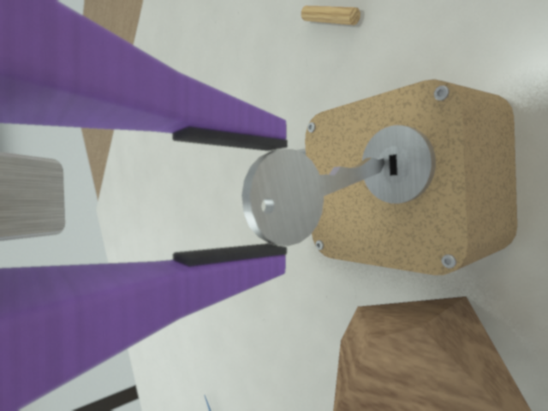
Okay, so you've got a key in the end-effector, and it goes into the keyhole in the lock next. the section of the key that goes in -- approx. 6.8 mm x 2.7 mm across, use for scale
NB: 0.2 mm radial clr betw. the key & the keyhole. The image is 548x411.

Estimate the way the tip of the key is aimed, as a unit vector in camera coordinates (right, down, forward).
[0.75, -0.30, 0.58]
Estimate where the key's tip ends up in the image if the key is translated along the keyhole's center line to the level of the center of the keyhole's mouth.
(384, 161)
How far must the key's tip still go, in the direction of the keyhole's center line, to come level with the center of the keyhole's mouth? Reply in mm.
2.1 mm
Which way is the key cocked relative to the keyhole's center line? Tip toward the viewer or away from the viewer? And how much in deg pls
away, 1°
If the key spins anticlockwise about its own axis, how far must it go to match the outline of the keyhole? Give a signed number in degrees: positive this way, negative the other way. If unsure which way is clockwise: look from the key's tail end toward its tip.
1
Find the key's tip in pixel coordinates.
(380, 161)
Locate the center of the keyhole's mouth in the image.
(393, 165)
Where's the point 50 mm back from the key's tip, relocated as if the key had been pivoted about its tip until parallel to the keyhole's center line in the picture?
(264, 164)
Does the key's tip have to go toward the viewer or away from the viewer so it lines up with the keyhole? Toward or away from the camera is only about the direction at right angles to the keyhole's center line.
toward
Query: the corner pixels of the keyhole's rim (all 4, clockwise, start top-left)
(388, 154), (396, 153), (398, 175), (389, 175)
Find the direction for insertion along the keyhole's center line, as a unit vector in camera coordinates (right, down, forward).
[0.79, -0.10, 0.60]
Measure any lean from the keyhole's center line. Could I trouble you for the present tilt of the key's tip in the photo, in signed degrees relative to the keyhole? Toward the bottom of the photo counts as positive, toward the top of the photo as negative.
-12°
